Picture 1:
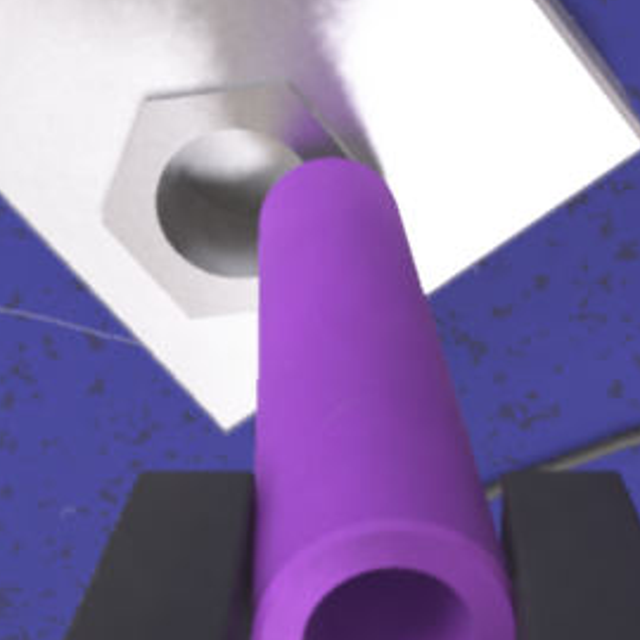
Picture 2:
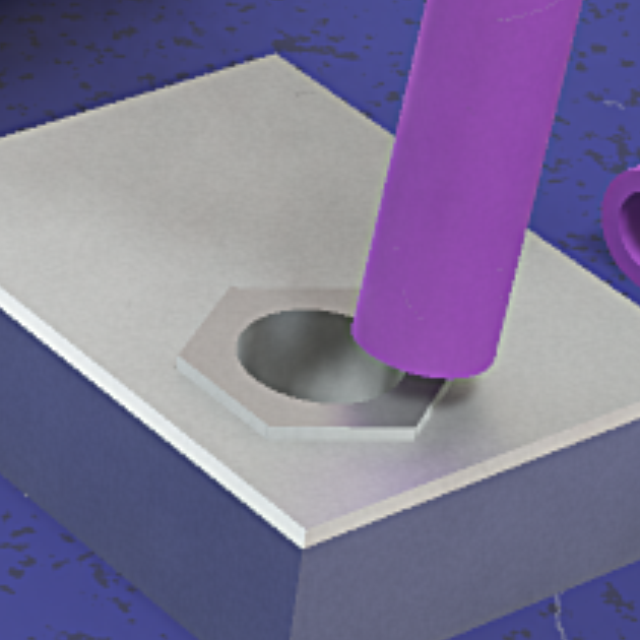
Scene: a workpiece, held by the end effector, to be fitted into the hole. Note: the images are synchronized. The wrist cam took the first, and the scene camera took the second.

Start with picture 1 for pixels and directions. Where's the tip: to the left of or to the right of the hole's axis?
right

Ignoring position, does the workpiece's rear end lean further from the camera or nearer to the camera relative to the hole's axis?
nearer

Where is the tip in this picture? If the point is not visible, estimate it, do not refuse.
(331, 226)

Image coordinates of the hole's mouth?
(237, 205)

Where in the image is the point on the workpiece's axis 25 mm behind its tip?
(343, 313)

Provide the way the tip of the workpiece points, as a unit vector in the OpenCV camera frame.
[-0.09, -0.23, 0.97]

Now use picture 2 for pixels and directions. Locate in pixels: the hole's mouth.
(320, 355)

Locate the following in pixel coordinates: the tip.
(423, 342)

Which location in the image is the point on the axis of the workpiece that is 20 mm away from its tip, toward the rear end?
(459, 189)

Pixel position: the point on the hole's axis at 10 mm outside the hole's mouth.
(331, 283)

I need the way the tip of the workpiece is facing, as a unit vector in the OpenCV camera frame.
[-0.19, 0.90, 0.39]

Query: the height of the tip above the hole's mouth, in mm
3.7 mm

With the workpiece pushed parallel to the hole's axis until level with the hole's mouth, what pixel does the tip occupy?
(419, 368)

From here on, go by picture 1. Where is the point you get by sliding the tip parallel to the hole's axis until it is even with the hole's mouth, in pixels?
(332, 213)

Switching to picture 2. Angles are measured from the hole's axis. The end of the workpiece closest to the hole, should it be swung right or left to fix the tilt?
It should be swung right.

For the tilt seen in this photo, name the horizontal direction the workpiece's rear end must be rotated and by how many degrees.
Left, 4°
